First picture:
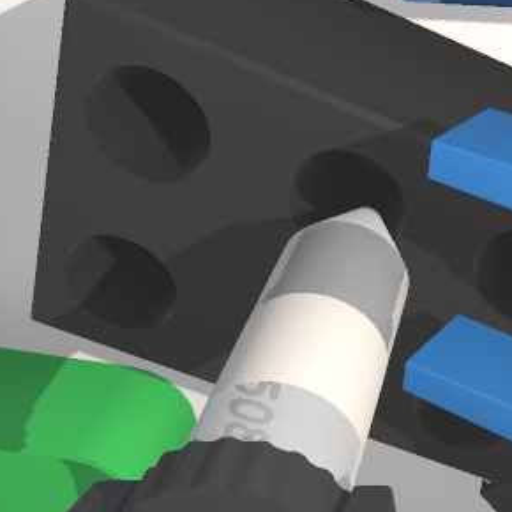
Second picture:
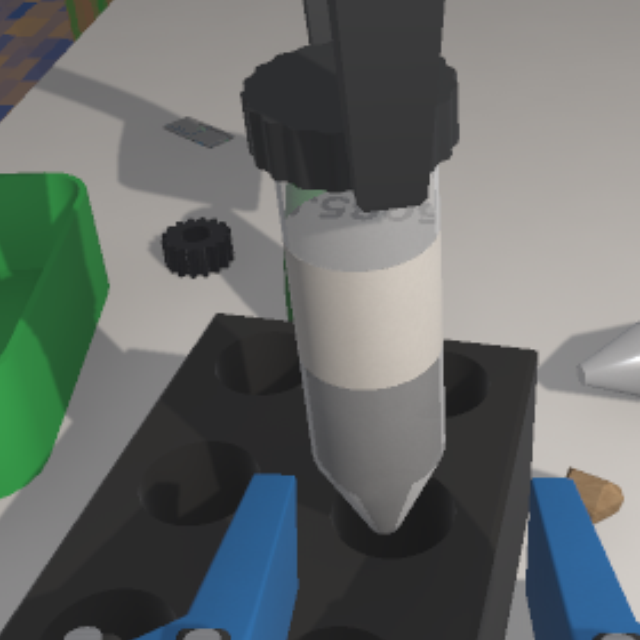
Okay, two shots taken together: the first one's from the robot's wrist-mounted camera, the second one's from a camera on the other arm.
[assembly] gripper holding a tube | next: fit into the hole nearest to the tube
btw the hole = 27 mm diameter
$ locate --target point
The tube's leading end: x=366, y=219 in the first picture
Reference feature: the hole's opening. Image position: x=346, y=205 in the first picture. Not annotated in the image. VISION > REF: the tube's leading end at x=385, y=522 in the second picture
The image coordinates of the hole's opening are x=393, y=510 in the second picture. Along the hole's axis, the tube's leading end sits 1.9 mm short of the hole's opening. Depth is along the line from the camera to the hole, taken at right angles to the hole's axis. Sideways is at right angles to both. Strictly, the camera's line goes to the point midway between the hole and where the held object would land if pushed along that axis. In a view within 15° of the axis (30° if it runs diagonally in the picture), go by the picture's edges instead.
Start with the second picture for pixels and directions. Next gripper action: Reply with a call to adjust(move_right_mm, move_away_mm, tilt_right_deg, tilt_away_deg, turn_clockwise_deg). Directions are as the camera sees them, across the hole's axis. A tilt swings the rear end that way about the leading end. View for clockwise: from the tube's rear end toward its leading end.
adjust(1.8, 5.0, 1, 3, 0)
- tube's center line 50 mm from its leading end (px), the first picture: x=314, y=355
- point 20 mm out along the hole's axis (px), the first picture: x=322, y=249
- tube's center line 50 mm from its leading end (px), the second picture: x=370, y=337
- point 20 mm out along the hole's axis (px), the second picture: x=389, y=441
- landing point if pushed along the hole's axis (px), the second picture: x=385, y=528
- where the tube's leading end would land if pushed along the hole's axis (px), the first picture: x=368, y=215
